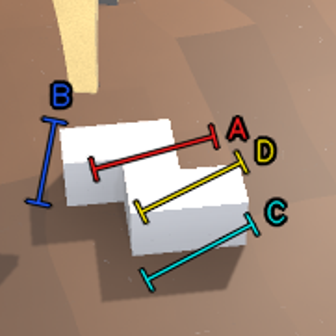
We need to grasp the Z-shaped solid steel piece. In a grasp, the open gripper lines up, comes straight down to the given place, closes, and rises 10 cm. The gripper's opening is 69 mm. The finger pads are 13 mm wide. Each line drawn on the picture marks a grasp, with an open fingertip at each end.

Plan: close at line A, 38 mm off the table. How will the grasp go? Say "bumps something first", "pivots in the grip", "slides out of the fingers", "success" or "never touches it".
never touches it
